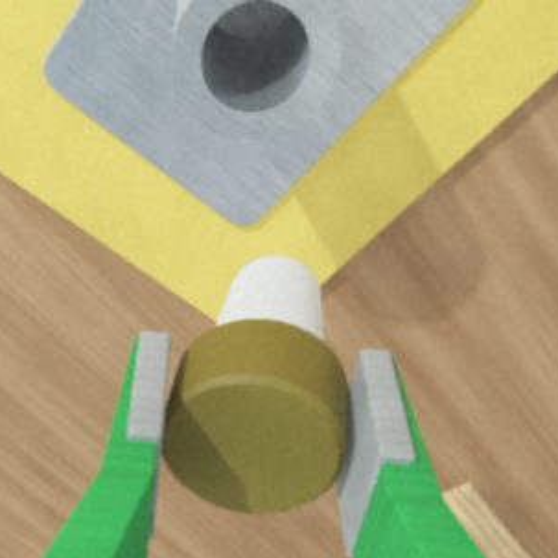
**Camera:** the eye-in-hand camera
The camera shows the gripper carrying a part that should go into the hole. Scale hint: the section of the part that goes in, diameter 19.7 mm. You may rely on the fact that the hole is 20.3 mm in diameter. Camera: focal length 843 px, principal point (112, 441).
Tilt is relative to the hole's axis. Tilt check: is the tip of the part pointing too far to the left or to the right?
right
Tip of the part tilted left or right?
Right
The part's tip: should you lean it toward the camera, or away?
toward
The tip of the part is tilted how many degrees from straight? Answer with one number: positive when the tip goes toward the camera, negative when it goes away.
-3°
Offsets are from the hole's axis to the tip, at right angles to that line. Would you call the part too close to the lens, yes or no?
No
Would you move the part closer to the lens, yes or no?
Yes
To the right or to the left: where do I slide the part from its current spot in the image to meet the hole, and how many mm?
To the left, 0.8 mm
